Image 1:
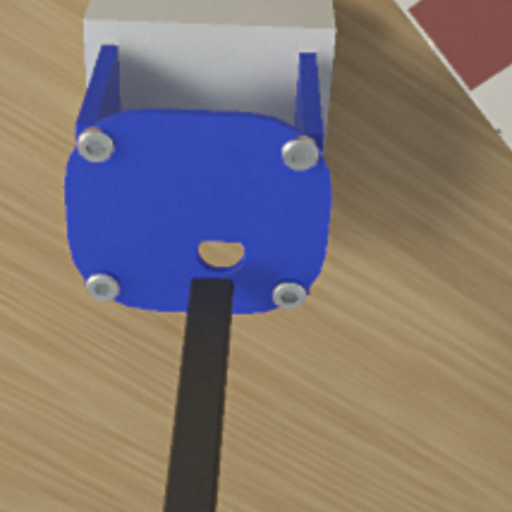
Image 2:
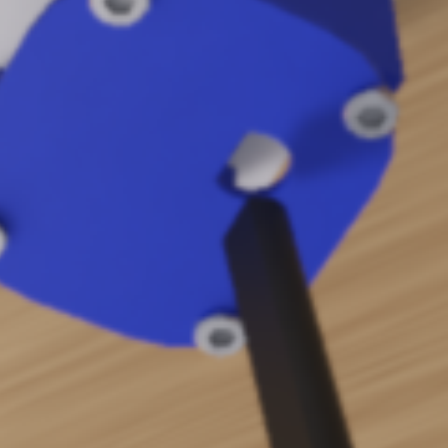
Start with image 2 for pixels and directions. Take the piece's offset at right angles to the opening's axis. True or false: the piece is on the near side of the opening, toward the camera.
False
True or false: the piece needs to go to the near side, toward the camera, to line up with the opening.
True
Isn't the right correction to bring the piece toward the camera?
Yes
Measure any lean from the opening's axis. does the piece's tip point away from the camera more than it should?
no
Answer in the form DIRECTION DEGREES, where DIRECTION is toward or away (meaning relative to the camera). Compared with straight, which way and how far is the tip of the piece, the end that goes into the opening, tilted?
toward 7.0
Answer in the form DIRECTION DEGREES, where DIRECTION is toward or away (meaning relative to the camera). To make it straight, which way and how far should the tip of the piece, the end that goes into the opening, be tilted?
away 7.0
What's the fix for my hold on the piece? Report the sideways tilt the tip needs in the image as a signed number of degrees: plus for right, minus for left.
9.5°
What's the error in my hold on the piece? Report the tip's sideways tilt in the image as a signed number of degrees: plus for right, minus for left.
-9.5°
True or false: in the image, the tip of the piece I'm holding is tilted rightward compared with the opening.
False
